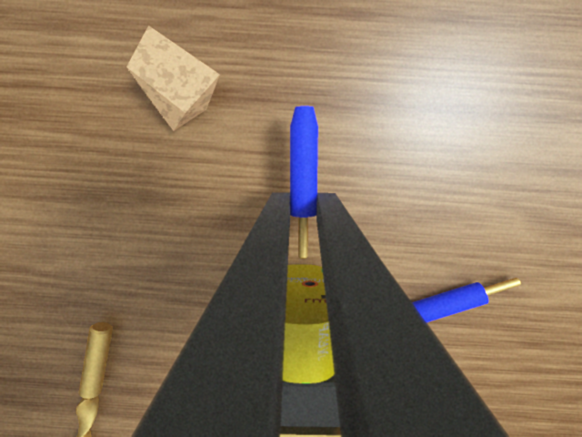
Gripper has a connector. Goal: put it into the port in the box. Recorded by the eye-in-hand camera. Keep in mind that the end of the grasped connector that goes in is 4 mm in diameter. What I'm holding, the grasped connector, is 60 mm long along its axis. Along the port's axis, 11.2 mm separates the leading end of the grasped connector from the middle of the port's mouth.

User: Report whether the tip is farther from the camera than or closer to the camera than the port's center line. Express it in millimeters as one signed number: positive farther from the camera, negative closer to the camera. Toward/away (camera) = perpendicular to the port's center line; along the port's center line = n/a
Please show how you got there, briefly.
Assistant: Tip at [303, 257], port at [310, 283]
Gap along the axis ≈ 11.2 mm
Pushed straight in, it lands at [302, 283]
Its miss has a component of 0.3 px farther from the camera
Scale that way ≈ 0.91 px/mm
Offset = 0.3 / 0.91 = 0.3 mm
So: 0.3
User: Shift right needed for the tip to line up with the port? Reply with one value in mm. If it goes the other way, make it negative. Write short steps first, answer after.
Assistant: Tip at [303, 257], port at [310, 283]
Gap along the axis ≈ 11.2 mm
Pushed straight in, it lands at [302, 283]
Its miss has a component of 7.1 px left
Scale that way ≈ 2.39 px/mm
Offset = 7.1 / 2.39 = 3.0 mm
So: 3.0
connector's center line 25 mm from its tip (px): [303, 197]
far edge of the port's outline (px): [310, 281]
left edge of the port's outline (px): [304, 283]
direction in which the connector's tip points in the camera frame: [0.00, 0.98, 0.20]
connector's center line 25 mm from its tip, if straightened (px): [303, 197]
